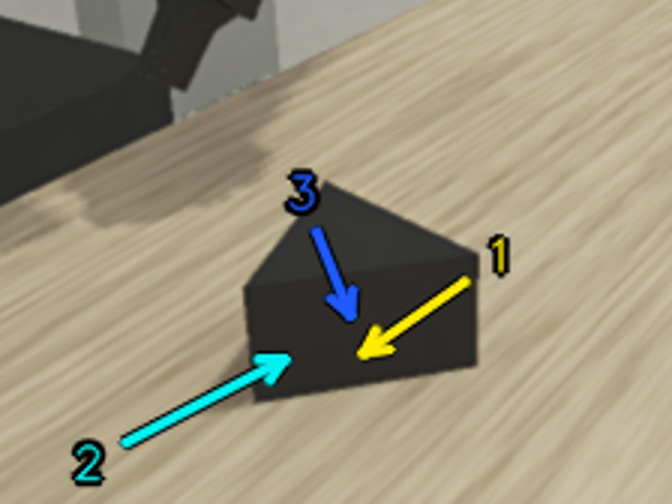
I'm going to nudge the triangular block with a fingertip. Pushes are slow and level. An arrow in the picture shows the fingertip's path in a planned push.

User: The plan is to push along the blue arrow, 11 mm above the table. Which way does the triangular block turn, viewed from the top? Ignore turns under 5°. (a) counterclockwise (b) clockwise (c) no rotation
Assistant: c
